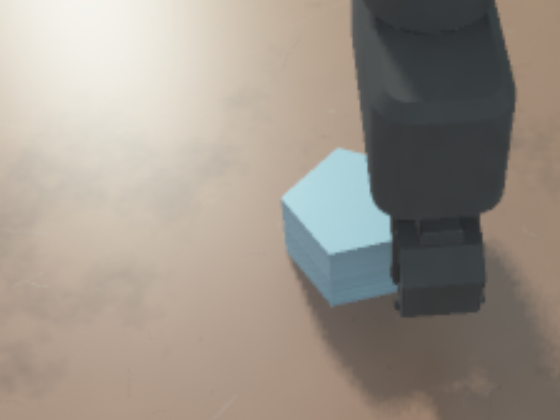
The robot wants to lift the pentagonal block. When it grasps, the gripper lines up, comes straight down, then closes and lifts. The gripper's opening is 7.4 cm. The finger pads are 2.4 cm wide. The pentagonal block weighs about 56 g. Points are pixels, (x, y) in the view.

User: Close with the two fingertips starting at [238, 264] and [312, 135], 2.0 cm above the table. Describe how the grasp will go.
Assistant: A finger catches its edge, and pushes it aside.
